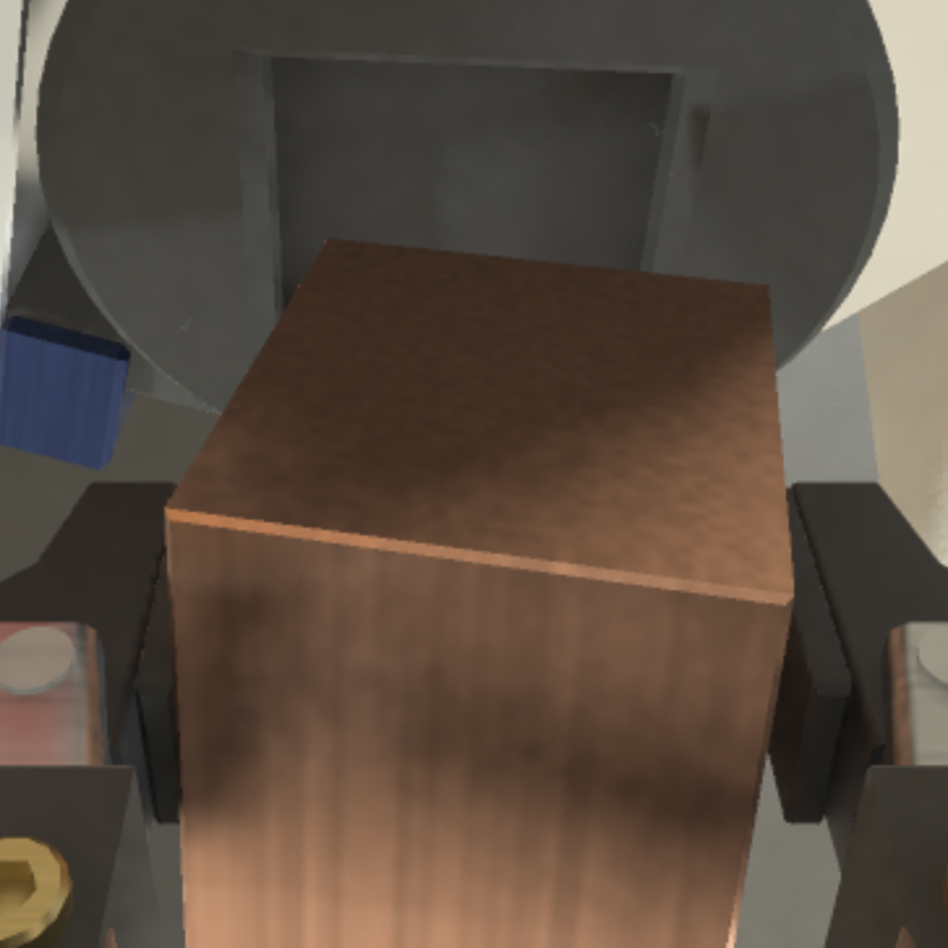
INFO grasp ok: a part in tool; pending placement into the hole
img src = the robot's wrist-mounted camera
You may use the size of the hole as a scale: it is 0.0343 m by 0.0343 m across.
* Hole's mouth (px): (464, 243)
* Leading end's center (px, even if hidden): (529, 446)
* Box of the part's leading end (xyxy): [331, 241, 761, 637]
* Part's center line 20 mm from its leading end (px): (496, 601)
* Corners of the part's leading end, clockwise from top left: (334, 241), (761, 287), (710, 637), (331, 583)
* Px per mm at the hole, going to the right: 11.5
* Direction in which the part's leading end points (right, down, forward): [0.18, -0.40, 0.90]
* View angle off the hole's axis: 40 degrees
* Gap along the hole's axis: 18.0 mm
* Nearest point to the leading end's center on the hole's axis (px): (461, 393)
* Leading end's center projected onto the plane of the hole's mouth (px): (524, 295)
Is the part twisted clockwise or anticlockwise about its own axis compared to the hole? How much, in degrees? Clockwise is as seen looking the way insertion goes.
1 degree anticlockwise
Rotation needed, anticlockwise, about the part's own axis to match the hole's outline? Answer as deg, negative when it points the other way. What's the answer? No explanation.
-1
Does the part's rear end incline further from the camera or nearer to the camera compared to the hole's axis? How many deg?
17 degrees nearer
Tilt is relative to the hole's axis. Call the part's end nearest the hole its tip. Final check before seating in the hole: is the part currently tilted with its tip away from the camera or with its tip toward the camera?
It is tilted with its tip 17° away from the camera.
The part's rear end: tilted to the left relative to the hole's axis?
Yes
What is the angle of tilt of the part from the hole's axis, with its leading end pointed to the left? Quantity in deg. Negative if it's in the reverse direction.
-8
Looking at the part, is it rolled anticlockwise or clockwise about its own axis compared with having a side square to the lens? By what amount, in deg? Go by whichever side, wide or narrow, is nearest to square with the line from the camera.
7 degrees anticlockwise
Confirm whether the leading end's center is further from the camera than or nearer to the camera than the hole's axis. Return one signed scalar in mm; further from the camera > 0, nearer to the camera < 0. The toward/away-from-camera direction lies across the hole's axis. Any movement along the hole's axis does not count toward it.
6.2
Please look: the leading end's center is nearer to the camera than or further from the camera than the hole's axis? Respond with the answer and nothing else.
Further
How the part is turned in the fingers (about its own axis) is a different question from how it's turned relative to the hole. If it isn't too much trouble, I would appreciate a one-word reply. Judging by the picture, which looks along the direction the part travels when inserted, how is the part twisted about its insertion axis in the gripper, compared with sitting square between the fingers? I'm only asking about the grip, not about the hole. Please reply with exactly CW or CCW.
CW
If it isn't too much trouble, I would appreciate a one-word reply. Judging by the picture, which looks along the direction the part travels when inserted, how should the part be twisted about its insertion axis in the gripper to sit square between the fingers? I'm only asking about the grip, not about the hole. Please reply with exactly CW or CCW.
CCW
